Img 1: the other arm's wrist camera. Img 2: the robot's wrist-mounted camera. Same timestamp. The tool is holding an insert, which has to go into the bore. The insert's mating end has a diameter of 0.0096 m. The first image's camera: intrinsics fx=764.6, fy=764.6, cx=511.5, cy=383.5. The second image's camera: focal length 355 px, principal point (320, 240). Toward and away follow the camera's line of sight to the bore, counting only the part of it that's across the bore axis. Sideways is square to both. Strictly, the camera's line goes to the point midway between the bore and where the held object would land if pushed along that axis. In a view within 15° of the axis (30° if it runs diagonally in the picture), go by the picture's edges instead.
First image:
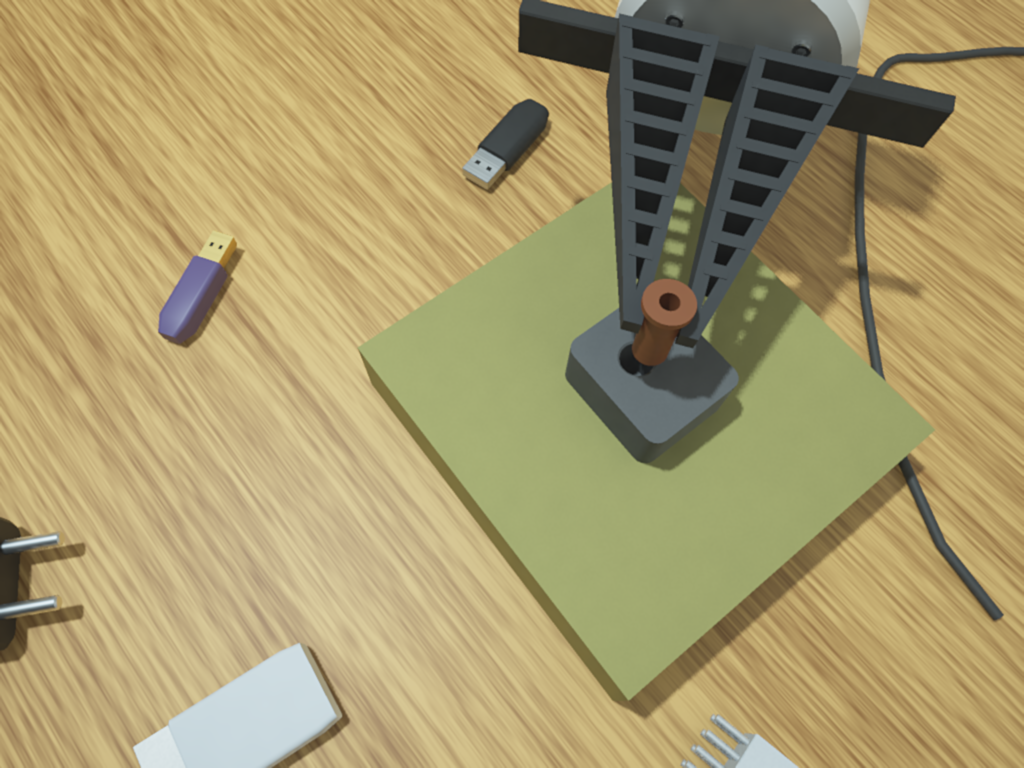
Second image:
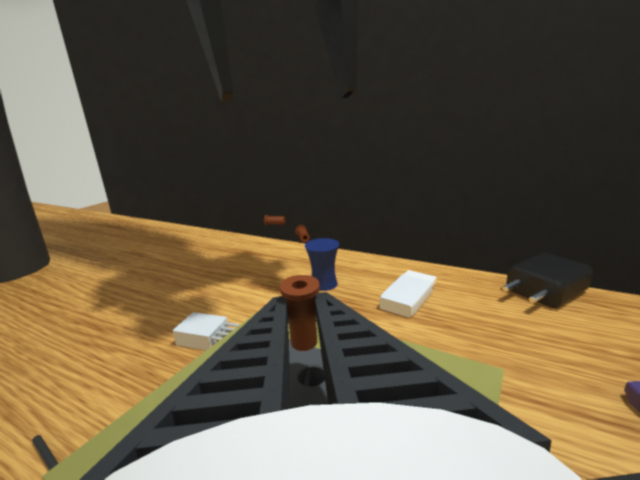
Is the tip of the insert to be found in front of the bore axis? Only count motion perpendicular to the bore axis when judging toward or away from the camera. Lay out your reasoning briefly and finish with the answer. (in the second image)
The second image: tip at (304, 341), bore at (312, 375)
The first image: tip at (650, 349), bore at (637, 358)
Let g be the gap along the axis, d the offset away from the second image's camera, and s the offset to the right in the second image
s ≈ -1.9 mm
In the second image it looks 11.3 mm out along the axis: 0.75 g + 0.67 d + 0.01 s = 11.3
In the first image it looks 3.5 mm out along the axis: 0.45 g - 0.89 d - 0.1 s = 3.5
Solving: g = 12.7 mm, d = 2.7 mm
Final answer: no

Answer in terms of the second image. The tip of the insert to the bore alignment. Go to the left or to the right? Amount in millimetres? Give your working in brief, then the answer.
Tip at (304, 341), bore at (312, 375)
Gap along the axis ≈ 12.7 mm
Pushed straight in, it lands at (306, 370)
Its miss has a component of 5.3 px to the left
Scale that way ≈ 2.73 px/mm
Offset = 5.3 / 2.73 = 1.9 mm
Final answer: right, 1.9 mm

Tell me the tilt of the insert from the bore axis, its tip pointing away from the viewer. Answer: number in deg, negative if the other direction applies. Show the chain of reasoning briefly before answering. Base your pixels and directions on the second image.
Tip at (304, 341)
20 mm back along its center line: (300, 294)
If it were straight, that would be at (300, 292)
The difference has a component of 1.6 px toward the viewer
At about 1.48 px/mm, that's 1.6 / 1.48 = 1.1 mm
Its upper end leans asin(1.1 / 20) = 3° that way, so its tip points away from the viewer
Final answer: 3
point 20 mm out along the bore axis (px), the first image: (650, 326)
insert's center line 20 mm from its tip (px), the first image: (666, 310)
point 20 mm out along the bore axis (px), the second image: (308, 328)
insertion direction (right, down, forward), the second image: [0.05, 0.93, 0.36]
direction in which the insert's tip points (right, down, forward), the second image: [0.05, 0.91, 0.41]
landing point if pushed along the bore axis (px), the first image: (641, 369)

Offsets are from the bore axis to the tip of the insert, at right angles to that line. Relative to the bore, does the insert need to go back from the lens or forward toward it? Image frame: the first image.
Back from the lens, 2.5 mm.

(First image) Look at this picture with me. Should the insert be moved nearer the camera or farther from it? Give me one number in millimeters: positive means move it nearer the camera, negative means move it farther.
-2.5 mm

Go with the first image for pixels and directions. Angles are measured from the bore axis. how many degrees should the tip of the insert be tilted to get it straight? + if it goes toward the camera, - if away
-3°

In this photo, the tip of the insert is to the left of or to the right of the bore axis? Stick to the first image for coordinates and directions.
right

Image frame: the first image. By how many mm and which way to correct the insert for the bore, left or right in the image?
2.3 mm left
